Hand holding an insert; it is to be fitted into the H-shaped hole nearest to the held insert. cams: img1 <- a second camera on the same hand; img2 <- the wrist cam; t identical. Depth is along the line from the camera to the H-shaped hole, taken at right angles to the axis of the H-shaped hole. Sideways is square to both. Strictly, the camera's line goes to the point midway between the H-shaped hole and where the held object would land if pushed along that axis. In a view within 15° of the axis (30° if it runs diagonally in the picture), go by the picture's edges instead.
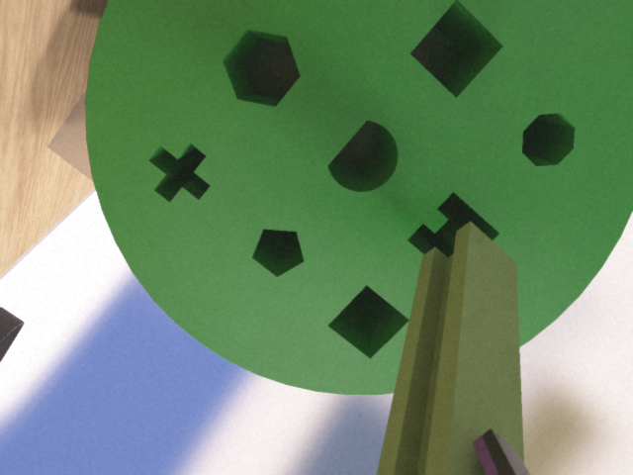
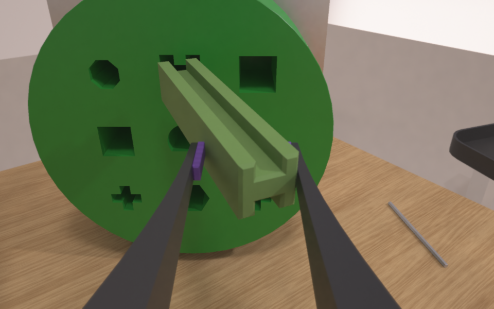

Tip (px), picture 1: [468, 257]
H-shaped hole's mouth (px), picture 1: [453, 236]
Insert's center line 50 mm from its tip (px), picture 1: [456, 396]
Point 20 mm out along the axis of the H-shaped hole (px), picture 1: [472, 259]
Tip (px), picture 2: [178, 78]
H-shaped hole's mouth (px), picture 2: [181, 74]
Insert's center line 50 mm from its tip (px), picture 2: [213, 120]
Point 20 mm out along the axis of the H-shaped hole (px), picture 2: [174, 87]
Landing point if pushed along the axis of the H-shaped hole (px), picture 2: [182, 70]
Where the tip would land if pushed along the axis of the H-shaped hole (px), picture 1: [456, 242]

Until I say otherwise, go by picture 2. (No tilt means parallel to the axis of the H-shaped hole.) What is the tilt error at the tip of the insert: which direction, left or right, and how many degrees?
Left, 21°

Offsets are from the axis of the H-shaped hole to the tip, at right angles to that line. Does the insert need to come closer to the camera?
No.

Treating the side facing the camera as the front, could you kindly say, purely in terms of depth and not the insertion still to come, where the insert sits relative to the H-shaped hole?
In front of it
